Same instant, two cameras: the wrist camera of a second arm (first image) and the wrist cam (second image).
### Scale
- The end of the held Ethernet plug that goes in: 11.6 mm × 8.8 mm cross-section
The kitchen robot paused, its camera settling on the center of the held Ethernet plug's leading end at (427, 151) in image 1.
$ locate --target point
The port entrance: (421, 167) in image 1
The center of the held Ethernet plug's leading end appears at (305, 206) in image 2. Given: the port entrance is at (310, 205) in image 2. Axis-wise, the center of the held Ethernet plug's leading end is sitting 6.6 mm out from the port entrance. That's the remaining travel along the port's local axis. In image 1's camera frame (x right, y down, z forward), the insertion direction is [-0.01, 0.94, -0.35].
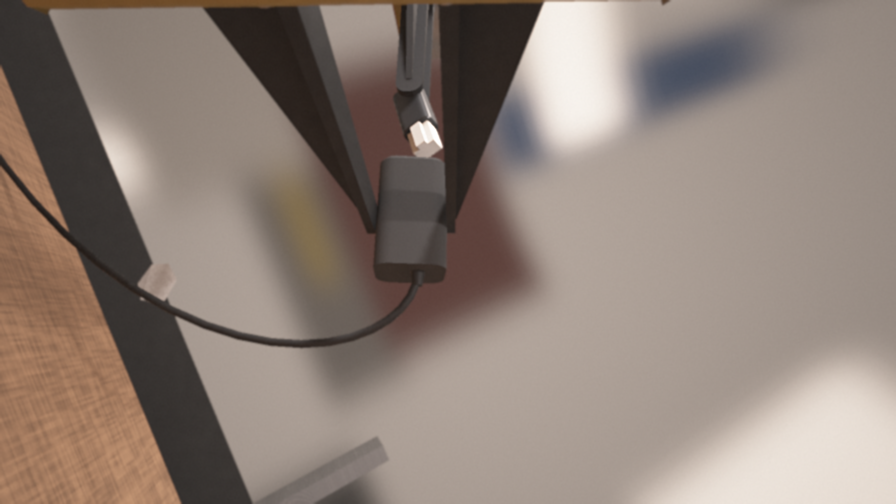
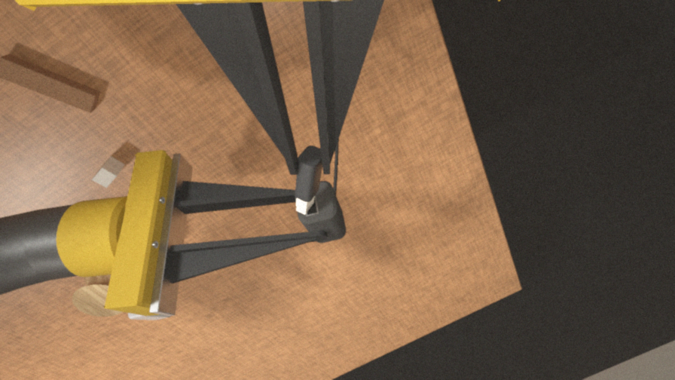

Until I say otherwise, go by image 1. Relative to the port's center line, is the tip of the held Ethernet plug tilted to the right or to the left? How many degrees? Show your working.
Tip at (427, 151)
30 mm back along its center line: (415, 114)
If it were straight, that would be at (429, 96)
The difference has a component of 13.8 px to the left
At about 2.08 px/mm, that's 13.8 / 2.08 = 6.6 mm
Its back end leans asin(6.6 / 30) = 13° that way, so its tip points to the right
Answer: Right, 13 degrees
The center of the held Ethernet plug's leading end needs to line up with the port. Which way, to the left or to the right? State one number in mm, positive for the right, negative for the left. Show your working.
Tip at (427, 151), port at (421, 167)
Gap along the axis ≈ 6.6 mm
Pushed straight in, it lands at (427, 163)
Its miss has a component of 6.2 px to the right
Scale that way ≈ 2.24 px/mm
Offset = 6.2 / 2.24 = 2.8 mm
Answer: -2.8
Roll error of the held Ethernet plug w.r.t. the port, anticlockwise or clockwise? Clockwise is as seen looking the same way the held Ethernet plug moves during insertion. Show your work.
Across its tip, its midline runs from (417, 158) to (438, 143)
Matched to the port, that would run from (415, 152) to (440, 149)
So it's rolled about 36° clockwise
Answer: Clockwise
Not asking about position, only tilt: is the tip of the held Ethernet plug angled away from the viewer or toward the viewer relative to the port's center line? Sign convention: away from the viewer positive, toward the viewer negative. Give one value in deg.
-21
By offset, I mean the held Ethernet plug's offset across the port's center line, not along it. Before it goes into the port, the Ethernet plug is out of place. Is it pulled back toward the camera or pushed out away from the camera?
Pulled back
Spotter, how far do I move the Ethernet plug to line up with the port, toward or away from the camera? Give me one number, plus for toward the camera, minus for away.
-2.9 mm
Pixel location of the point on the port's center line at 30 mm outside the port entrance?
(423, 111)
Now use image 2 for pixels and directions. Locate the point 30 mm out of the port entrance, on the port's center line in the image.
(299, 187)
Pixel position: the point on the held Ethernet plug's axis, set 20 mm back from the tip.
(307, 187)
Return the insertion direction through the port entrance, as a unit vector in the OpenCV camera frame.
[0.16, 0.42, 0.90]
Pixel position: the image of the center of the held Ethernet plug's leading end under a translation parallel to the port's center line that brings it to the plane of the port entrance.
(307, 210)
